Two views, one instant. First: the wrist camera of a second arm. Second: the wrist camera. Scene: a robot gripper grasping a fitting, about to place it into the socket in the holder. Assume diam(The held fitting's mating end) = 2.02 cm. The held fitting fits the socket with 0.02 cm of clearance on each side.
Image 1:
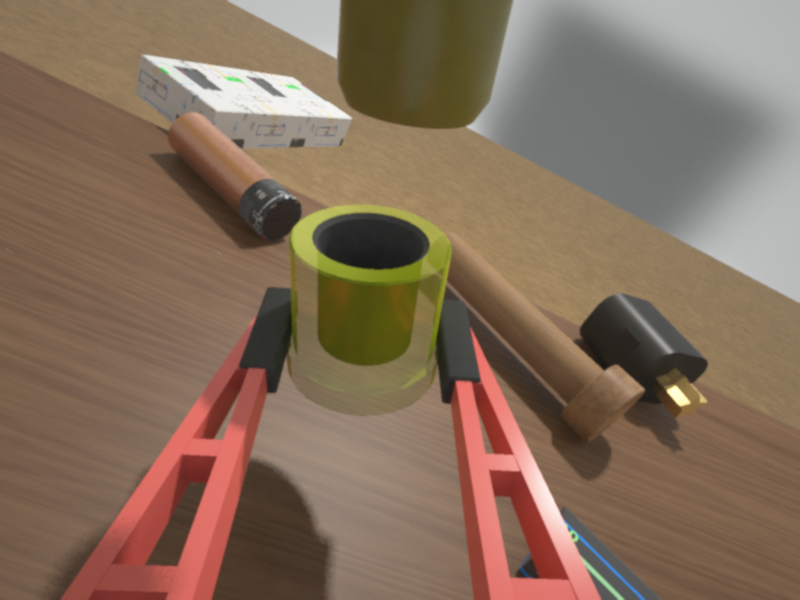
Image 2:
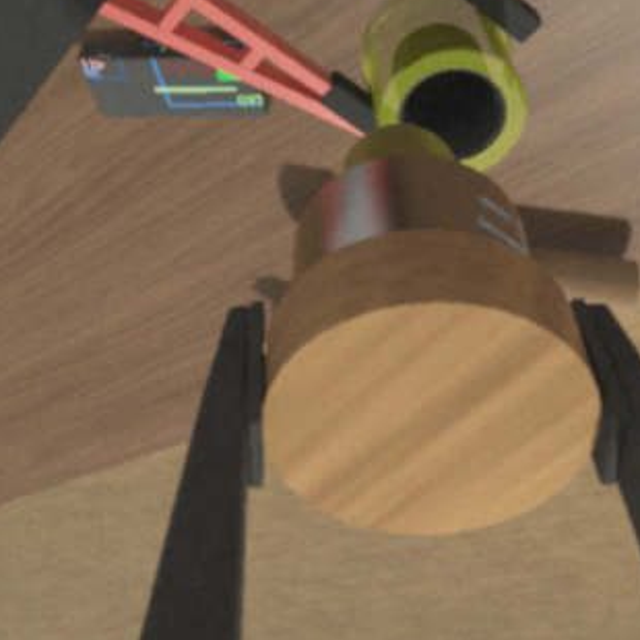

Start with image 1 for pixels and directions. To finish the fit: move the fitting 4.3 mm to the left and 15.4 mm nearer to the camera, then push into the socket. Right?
Not yet. That move goes the wrong way. Tilt the fitting's rear end 2° to the left, pivoting on its tip. Move the fitting 4.3 mm to the left and 15.4 mm further from the camera. Then guide it straight in.
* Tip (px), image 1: (410, 107)
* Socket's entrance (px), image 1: (371, 238)
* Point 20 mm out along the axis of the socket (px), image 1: (379, 133)
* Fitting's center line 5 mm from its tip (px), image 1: (416, 67)
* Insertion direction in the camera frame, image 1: [-0.10, 0.81, 0.58]
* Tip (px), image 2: (397, 164)
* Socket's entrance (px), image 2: (452, 116)
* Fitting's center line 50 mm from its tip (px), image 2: (422, 371)
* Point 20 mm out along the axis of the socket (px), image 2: (467, 169)
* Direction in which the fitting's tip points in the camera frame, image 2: [0.02, -0.53, 0.85]
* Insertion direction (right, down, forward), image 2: [0.00, -0.51, 0.86]
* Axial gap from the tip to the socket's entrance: 28.5 mm
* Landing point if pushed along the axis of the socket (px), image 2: (383, 89)
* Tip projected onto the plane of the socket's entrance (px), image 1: (391, 284)
